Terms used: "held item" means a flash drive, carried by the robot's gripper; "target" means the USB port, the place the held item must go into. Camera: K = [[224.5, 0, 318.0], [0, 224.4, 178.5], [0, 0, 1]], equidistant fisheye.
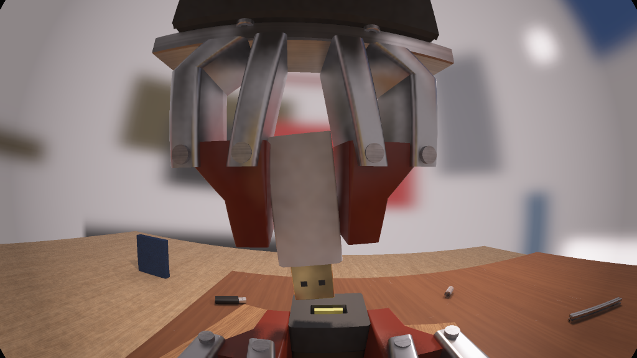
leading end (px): [315, 295]
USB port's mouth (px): [328, 309]
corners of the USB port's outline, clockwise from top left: [310, 305], [346, 304], [347, 313], [310, 314]
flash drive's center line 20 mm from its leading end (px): [308, 235]
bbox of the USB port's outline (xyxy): [310, 304, 347, 314]
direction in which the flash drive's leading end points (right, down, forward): [0.09, 1.00, 0.00]
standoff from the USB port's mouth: 8 mm
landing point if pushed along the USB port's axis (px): [315, 313]
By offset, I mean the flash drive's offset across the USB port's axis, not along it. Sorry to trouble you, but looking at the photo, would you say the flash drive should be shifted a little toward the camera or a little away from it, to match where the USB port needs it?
away
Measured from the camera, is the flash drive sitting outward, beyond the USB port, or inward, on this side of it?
Inward
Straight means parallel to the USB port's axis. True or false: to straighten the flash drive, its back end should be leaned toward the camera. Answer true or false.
true
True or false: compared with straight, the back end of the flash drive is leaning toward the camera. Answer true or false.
false
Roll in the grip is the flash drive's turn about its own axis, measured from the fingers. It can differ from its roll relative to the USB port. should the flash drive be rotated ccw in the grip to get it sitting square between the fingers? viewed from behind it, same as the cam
yes
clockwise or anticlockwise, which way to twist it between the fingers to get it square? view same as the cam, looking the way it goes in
anticlockwise
